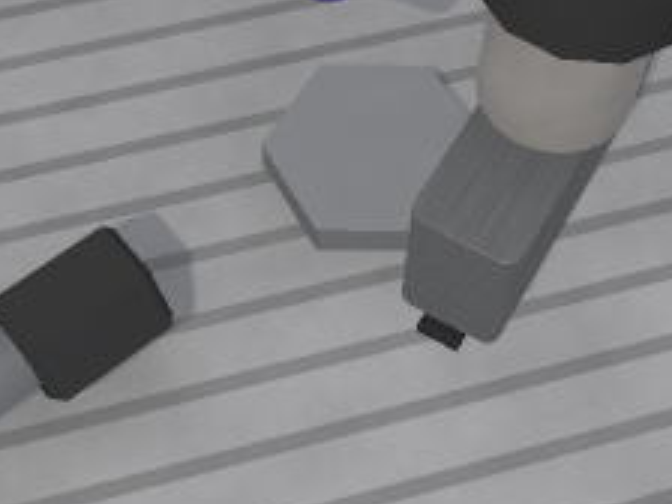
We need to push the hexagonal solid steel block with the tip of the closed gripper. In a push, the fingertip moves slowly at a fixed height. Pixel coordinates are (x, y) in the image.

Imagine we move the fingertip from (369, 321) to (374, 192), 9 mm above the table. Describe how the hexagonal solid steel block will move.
It slides along with almost no turn.

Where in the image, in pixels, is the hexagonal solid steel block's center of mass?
(374, 155)
